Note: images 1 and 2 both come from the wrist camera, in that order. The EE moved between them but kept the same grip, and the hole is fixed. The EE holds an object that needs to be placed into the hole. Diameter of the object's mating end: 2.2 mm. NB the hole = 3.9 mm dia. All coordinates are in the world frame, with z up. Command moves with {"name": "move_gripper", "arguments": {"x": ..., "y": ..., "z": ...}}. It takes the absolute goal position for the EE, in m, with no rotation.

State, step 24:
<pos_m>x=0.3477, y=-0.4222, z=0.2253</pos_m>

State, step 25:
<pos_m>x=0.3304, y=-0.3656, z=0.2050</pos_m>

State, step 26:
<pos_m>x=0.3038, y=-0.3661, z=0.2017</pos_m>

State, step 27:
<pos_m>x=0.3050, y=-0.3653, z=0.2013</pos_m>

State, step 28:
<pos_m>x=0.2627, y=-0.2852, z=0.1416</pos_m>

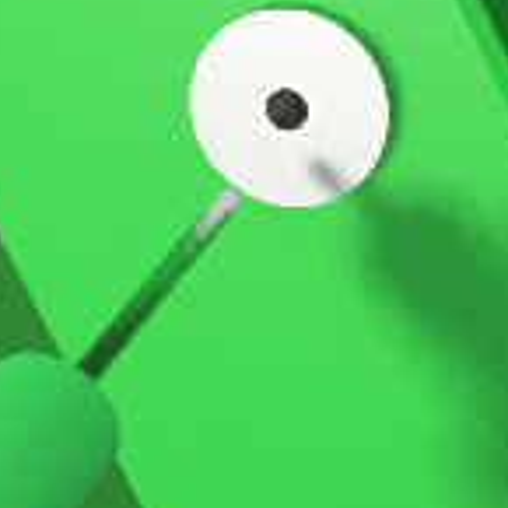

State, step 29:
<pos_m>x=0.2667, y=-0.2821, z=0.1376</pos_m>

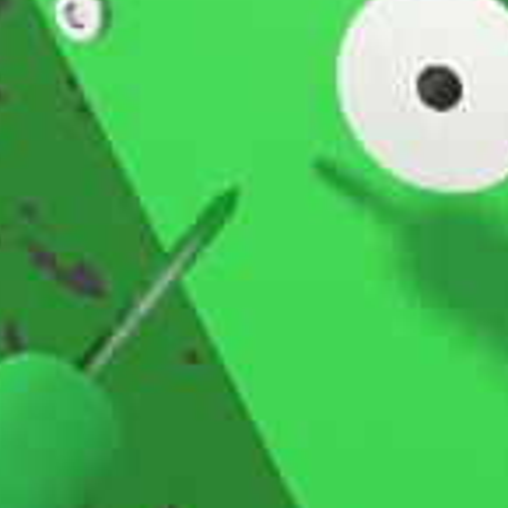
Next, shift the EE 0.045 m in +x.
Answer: {"name": "move_gripper", "arguments": {"x": 0.3117, "y": -0.2821, "z": 0.1376}}
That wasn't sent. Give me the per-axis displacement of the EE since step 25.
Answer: x=-0.0637, y=0.0835, z=-0.0674
